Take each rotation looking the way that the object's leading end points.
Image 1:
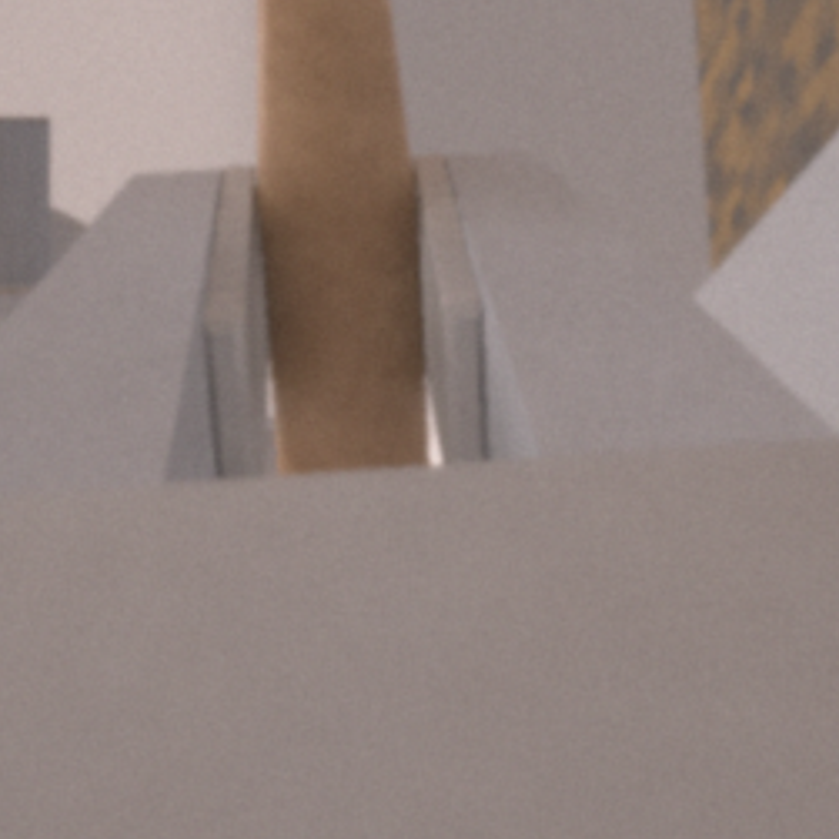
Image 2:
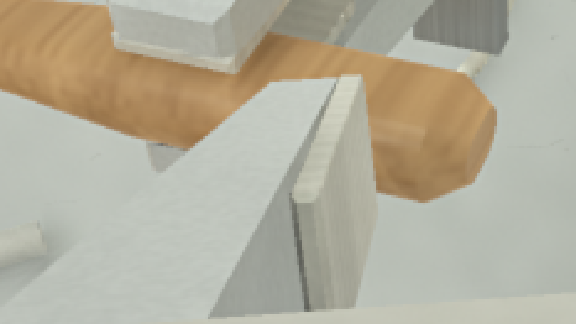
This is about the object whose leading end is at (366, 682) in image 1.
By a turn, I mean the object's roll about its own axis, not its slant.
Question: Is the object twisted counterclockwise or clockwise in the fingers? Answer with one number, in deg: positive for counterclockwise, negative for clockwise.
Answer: 4
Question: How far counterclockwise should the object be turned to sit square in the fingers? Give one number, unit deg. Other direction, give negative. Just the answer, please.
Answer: -4
